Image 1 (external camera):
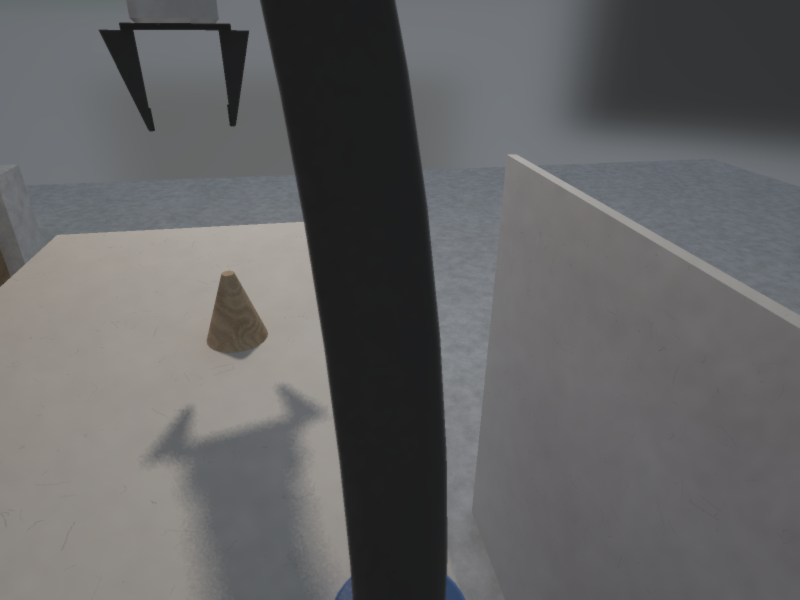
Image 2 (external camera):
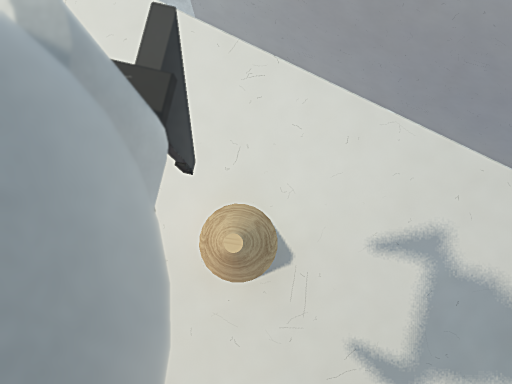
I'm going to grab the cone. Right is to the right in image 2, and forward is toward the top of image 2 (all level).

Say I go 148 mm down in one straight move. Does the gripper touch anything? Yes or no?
No
